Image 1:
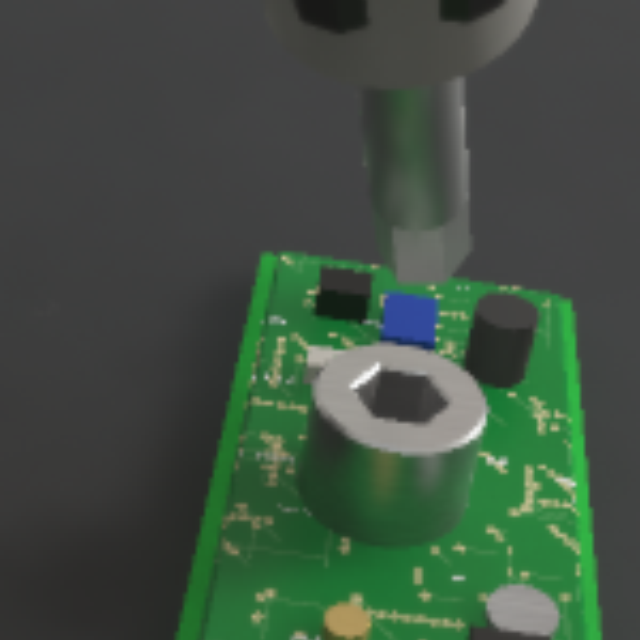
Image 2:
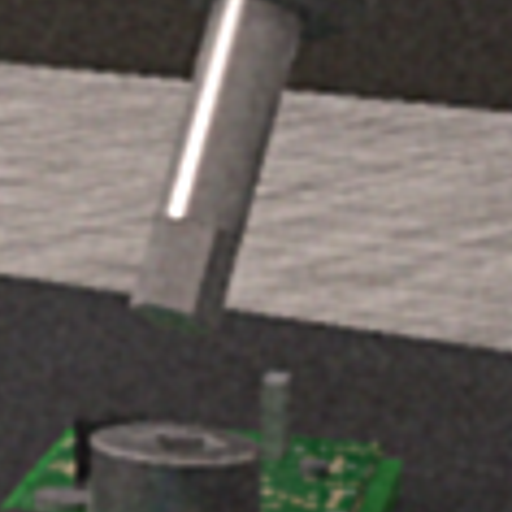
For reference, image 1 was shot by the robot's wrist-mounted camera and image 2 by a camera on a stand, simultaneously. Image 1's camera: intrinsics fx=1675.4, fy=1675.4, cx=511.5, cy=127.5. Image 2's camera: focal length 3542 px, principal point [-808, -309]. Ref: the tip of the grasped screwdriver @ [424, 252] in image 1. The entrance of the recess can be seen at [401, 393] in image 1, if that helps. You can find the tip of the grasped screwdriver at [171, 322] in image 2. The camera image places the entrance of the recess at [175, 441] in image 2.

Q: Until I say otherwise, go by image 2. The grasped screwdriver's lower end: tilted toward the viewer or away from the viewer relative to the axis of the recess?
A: Toward

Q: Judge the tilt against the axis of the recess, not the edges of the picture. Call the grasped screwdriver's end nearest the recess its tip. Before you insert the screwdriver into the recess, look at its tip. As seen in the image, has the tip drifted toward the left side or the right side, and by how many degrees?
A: The left side, 14 degrees

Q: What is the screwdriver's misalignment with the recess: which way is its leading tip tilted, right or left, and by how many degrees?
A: Left, 14 degrees

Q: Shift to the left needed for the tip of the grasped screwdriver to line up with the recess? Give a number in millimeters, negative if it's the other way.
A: -0.5

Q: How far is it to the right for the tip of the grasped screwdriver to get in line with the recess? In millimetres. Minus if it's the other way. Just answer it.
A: 0.5

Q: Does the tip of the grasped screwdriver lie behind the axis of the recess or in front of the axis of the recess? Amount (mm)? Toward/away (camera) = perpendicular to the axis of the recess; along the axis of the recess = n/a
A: In front, 4.9 mm

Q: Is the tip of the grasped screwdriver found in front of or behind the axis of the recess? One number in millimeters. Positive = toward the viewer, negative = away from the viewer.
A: 4.9

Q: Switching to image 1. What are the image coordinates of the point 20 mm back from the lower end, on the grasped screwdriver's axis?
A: [412, 123]

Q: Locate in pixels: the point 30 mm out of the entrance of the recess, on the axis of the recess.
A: [456, 125]

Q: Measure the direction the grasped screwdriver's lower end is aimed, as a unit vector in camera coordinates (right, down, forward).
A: [0.01, 0.62, 0.78]

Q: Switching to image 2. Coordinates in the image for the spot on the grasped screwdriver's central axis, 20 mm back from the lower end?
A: [222, 141]

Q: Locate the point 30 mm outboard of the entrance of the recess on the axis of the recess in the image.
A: [178, 154]

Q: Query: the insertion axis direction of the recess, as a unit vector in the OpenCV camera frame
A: [0.00, 1.00, 0.02]

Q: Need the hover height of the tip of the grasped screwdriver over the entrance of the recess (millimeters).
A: 13.3 mm

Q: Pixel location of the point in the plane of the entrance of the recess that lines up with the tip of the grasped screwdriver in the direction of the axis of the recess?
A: [170, 451]

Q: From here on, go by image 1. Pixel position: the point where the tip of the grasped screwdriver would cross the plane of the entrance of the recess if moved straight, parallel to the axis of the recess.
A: [401, 363]
